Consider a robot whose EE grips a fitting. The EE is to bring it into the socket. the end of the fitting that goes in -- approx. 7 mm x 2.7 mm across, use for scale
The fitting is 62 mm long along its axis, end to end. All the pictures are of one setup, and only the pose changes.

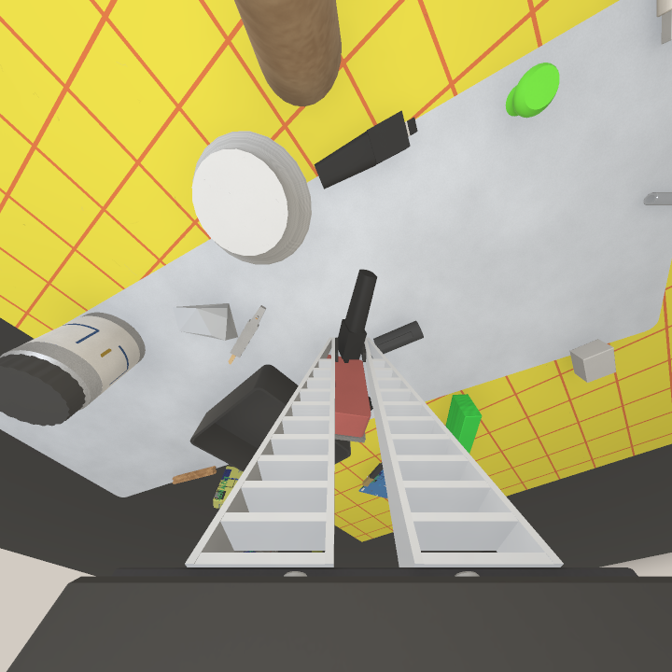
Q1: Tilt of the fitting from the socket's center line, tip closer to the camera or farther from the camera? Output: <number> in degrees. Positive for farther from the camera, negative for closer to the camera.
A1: 0.0

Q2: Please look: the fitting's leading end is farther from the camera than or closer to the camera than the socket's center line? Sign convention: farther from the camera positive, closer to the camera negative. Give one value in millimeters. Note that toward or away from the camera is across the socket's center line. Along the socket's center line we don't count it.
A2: 1

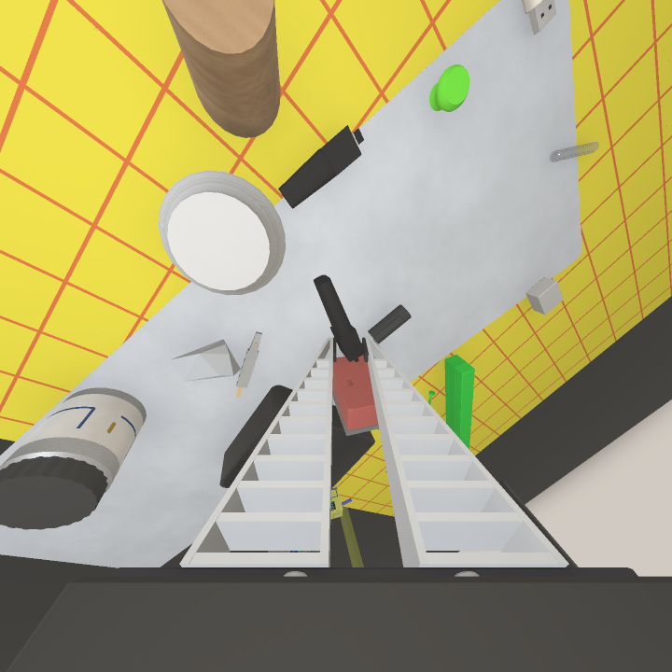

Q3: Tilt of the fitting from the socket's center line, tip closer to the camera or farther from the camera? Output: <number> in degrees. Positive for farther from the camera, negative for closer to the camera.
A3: 6.7

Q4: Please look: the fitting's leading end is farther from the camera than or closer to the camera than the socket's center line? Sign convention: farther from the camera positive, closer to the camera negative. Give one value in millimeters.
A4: -9

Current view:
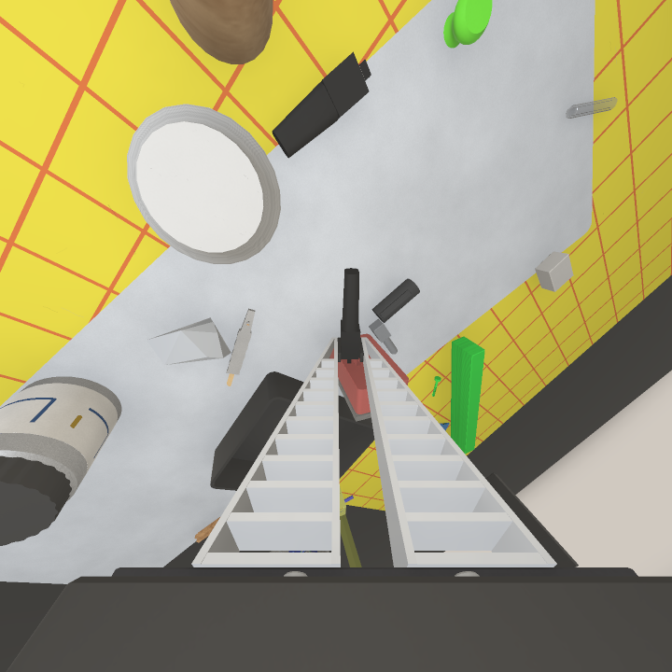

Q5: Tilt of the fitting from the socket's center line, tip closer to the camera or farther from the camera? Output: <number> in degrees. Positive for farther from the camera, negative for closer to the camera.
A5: 0.0

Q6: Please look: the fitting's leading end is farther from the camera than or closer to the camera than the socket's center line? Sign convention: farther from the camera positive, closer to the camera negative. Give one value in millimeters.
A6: -1

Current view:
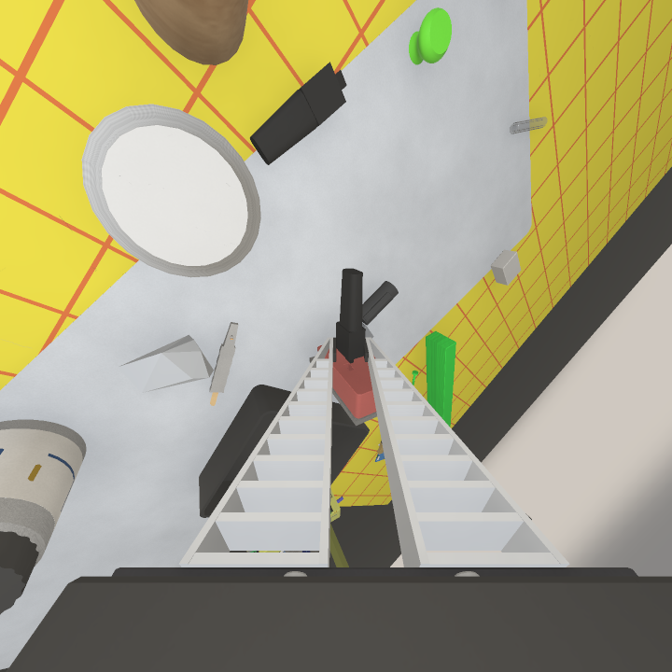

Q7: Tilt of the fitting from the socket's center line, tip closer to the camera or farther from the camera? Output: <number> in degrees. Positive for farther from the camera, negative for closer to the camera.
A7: 0.0

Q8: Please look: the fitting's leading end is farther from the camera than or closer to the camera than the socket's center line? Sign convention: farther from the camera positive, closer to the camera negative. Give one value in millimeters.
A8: 0

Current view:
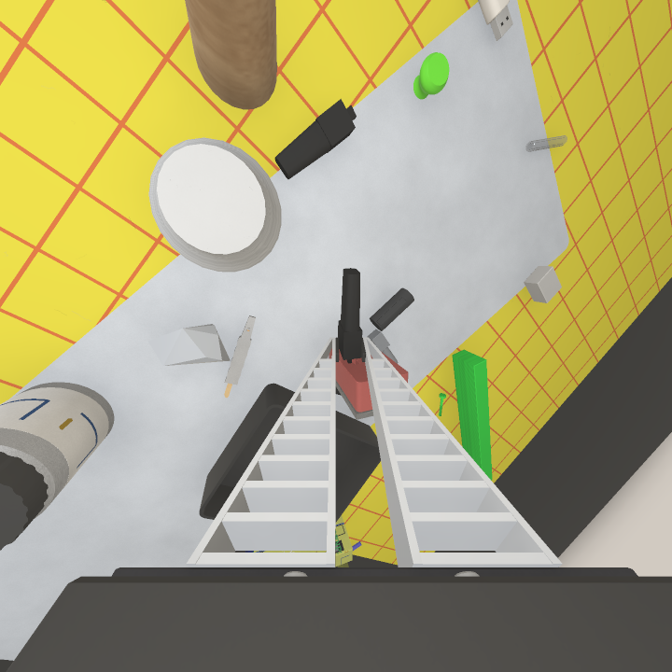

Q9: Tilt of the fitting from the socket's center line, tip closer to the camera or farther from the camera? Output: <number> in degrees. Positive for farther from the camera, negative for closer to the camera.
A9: 10.6

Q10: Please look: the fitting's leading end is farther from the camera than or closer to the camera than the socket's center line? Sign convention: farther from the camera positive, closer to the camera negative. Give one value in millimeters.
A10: 0

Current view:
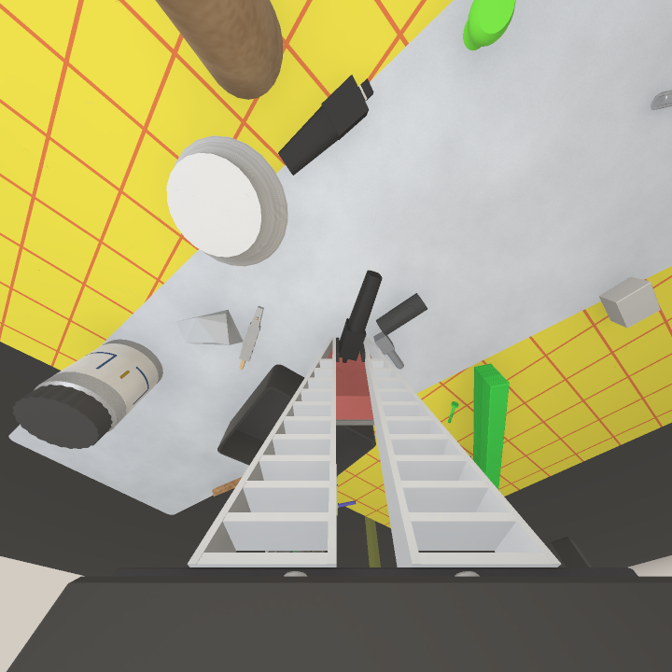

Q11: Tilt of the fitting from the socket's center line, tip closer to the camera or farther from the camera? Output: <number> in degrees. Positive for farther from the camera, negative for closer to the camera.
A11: -0.5

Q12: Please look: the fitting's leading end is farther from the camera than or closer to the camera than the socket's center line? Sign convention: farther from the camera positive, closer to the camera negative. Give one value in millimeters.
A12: -2

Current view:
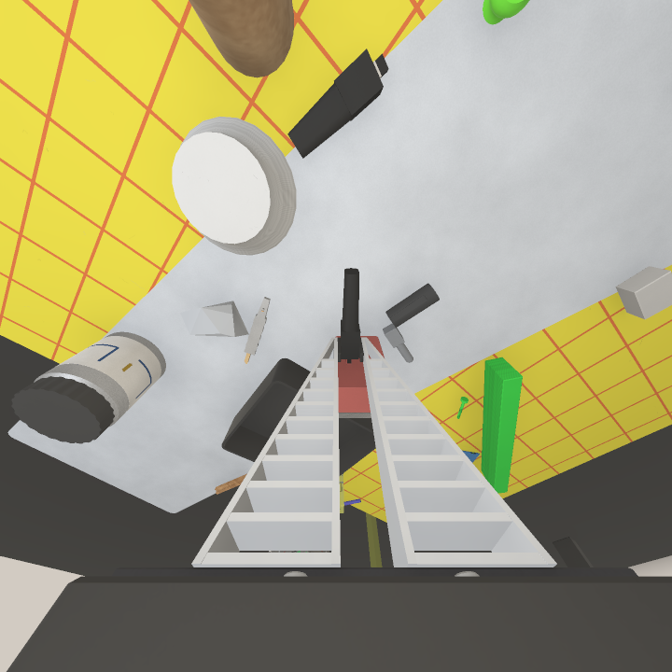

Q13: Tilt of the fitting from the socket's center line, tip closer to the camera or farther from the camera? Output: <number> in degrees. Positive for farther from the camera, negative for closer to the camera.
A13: 0.0

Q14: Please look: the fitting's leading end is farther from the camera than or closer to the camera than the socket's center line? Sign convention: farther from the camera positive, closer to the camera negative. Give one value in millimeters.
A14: 0
